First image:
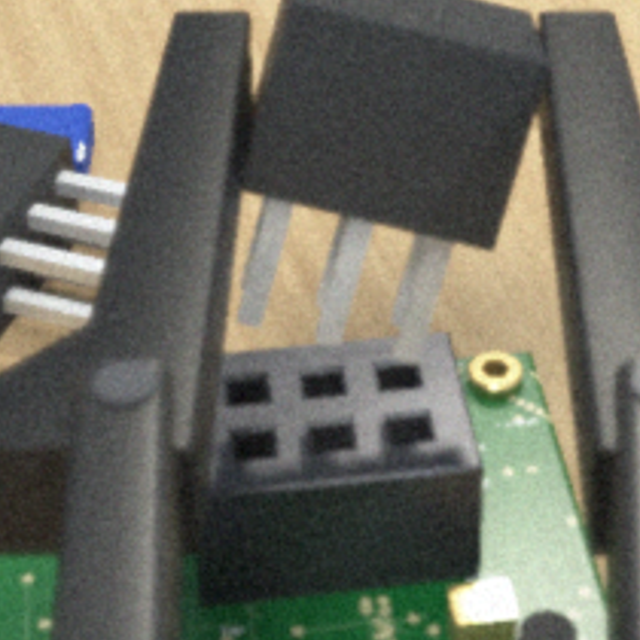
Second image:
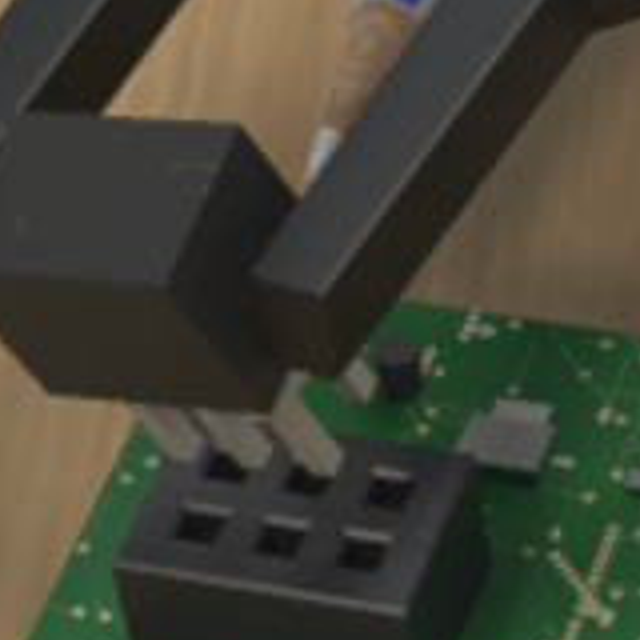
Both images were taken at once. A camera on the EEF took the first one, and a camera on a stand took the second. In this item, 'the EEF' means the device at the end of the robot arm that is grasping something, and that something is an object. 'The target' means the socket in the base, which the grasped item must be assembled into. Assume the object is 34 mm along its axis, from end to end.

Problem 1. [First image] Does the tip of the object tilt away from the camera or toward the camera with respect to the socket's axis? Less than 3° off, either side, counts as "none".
toward

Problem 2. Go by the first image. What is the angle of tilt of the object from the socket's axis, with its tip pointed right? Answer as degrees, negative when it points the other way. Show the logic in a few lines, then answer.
Tip at (327,321)
30 mm back along its center line: (406,45)
If it were straight, that would be at (322,70)
The difference has a component of 85.2 px right
At about 10.51 px/mm, that's 85.2 / 10.51 = 8.1 mm
Its upper end leans asin(8.1 / 30) = 16° that way, so its tip points left
So: -16

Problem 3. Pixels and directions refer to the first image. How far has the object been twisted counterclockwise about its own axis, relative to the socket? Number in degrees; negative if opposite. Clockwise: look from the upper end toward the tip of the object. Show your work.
Across its tip, its midline runs from (238,300) to (415,341)
Matched to the socket, that would run from (239,306) to (414,335)
So it's rolled about 8° clockwise
So: -8

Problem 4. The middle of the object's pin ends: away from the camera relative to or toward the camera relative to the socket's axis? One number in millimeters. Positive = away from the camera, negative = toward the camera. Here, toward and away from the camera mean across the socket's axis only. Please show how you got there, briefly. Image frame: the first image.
The first image: tip at (327,321), socket at (327,408)
The second image: tip at (274,419), socket at (293,506)
Let g be the gap along the axis, d the offset away from the first image's camera, and s the offset to the right in the first image
s ≈ 0.2 mm
In the first image it looks 8.5 mm out along the axis: 0.74 g + 0.67 d = 8.5
In the second image it looks 8.0 mm out along the axis: 0.71 g - 0.59 d + 0.38 s = 8.0
Solving: g = 11.3 mm, d = 0.2 mm
So: 0.2
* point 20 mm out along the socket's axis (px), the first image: (324,254)
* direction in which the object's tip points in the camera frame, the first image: [-0.26, 0.94, 0.24]
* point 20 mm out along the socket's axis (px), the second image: (263,350)
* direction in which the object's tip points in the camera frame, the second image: [0.42, 0.45, 0.78]
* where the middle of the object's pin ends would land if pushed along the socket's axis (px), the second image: (291,507)
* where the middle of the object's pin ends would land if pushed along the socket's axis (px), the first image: (329,407)
